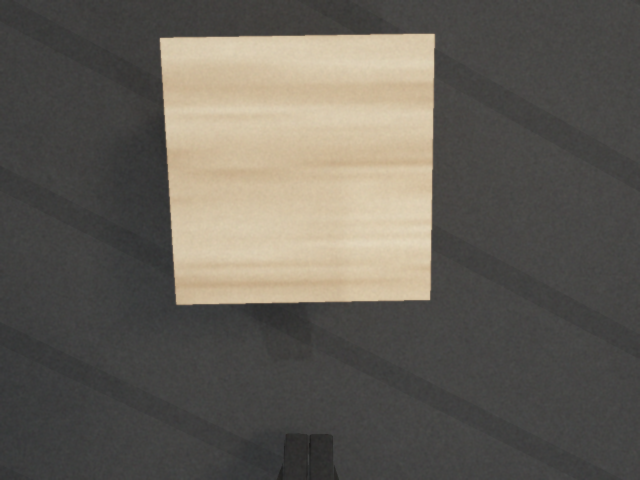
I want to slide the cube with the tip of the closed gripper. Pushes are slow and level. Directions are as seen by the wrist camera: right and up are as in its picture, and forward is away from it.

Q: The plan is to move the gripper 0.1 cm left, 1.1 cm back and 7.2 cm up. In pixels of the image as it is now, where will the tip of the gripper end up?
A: (302, 174)

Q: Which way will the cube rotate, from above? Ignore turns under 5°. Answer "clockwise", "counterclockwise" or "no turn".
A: no turn
